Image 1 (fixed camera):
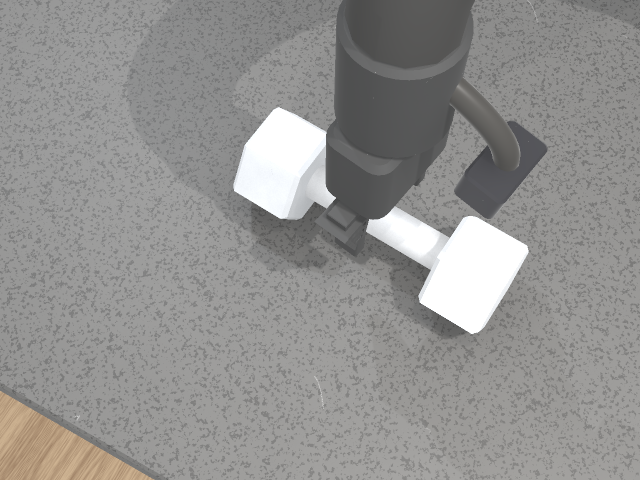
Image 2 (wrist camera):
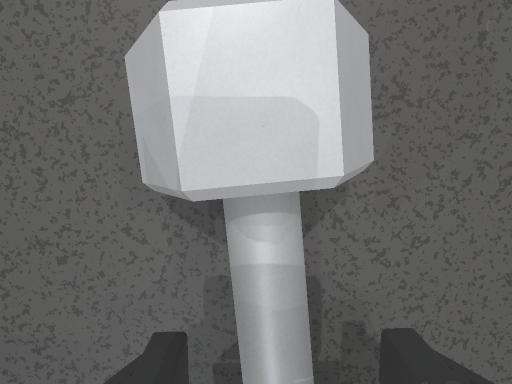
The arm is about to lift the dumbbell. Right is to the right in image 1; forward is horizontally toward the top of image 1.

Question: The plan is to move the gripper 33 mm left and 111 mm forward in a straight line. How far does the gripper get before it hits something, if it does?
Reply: About 52 mm
